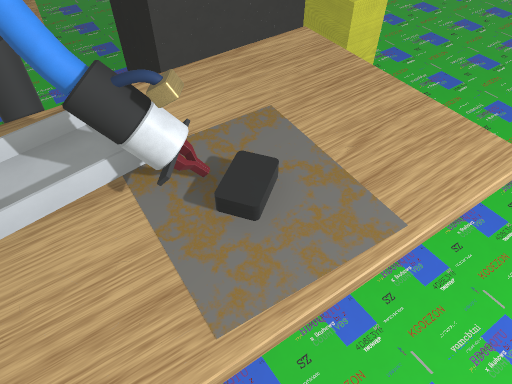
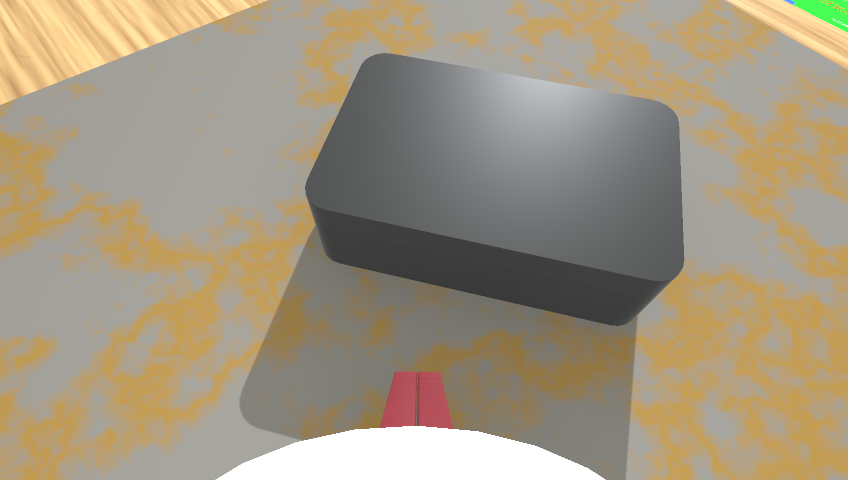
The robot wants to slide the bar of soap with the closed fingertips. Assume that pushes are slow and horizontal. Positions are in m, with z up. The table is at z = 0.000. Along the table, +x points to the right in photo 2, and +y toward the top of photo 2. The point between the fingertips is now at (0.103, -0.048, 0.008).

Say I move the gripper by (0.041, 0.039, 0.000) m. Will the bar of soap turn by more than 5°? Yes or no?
Yes

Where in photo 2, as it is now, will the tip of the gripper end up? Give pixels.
(568, 251)

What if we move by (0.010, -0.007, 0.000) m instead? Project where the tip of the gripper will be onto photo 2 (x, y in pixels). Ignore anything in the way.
(461, 428)
